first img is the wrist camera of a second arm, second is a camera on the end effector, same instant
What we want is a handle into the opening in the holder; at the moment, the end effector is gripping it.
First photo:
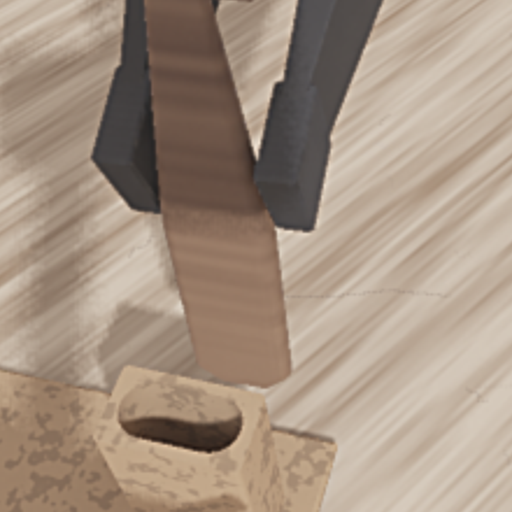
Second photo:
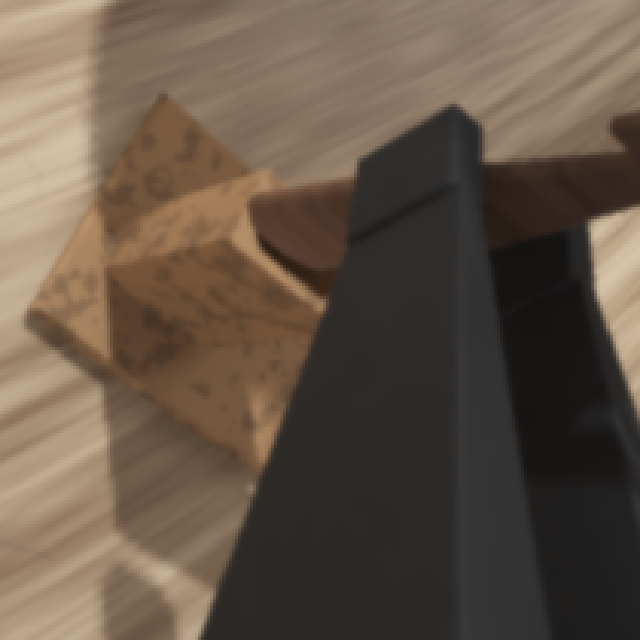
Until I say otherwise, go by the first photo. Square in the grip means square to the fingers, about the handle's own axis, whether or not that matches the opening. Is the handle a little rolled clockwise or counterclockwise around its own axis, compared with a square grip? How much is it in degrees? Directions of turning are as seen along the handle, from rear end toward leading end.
2.7 degrees clockwise

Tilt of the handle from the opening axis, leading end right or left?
left

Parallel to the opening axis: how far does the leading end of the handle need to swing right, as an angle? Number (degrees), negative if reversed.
1.9

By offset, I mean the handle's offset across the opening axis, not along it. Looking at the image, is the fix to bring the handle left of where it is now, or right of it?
The fix is to bring it left.

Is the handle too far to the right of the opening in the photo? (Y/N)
Y

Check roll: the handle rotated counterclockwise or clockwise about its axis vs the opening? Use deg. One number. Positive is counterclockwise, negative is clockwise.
0.1

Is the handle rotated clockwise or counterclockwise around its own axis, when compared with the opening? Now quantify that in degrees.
0.1 degrees counterclockwise

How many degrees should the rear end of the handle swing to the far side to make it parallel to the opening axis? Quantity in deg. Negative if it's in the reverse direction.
-5.4

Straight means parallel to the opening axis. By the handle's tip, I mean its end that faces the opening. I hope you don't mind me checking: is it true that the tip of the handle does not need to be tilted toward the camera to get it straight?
Yes

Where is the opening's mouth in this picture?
x=179, y=417

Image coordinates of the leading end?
x=246, y=377

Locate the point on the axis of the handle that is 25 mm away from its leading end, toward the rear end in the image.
x=228, y=277

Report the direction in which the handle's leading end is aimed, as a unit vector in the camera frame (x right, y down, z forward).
[0.04, 0.64, 0.76]

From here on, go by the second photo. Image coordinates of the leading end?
x=273, y=233

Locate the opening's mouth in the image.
x=307, y=251

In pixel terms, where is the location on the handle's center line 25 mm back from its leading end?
x=377, y=220

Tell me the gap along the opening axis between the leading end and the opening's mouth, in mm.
8

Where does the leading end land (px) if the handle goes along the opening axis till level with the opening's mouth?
x=243, y=240

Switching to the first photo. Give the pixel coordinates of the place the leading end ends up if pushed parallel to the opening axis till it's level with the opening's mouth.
x=251, y=400
